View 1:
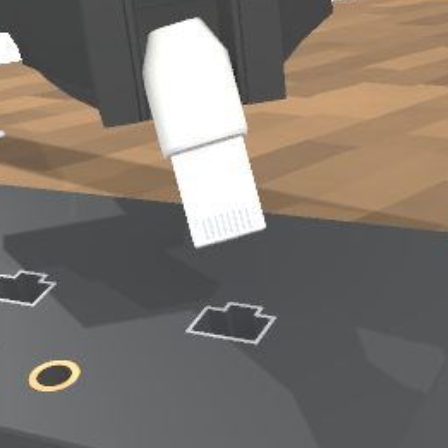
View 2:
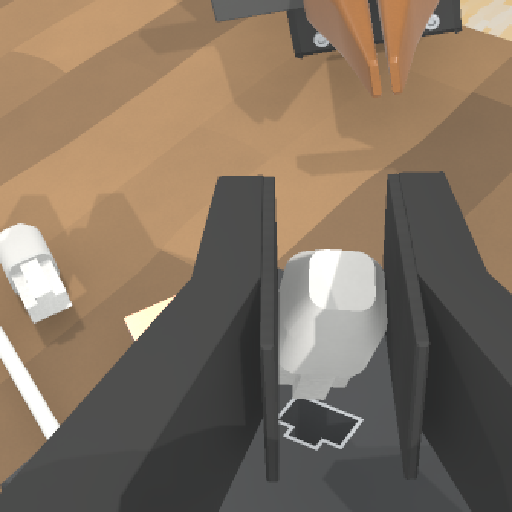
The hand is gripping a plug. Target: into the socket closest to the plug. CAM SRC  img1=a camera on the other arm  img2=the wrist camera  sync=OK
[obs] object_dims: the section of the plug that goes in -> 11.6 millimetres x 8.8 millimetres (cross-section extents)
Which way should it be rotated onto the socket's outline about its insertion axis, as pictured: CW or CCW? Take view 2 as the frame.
CW
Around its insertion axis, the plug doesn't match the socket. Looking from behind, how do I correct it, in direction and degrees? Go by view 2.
Clockwise by 31°
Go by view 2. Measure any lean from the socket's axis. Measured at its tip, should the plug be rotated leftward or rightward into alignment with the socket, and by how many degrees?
Rightward, 7°
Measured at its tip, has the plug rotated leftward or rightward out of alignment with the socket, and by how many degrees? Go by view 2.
Leftward, 7°
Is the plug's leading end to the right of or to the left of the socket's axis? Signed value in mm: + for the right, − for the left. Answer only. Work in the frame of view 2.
-1.7
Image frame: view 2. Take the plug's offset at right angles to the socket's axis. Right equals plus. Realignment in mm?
1.7 mm
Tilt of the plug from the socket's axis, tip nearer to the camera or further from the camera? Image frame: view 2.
Further
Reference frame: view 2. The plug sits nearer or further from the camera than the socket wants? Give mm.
Nearer, 3.1 mm.
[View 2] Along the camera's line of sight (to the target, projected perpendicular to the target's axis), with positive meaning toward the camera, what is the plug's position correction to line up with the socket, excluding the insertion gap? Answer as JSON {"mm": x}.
{"mm": -3.1}
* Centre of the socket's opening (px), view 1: (230, 324)
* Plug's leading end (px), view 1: (230, 238)
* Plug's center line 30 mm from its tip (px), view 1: (181, 54)
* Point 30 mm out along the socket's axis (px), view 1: (209, 159)
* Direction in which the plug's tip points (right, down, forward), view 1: [0.27, 0.96, 0.09]
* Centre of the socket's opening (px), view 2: (318, 420)
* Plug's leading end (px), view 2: (308, 366)
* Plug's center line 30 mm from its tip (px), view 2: (337, 292)
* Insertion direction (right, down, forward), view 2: [0.01, 0.85, 0.53]
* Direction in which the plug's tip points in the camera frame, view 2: [-0.10, 0.45, 0.89]
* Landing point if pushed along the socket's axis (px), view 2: (308, 433)
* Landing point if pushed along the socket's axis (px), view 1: (239, 313)
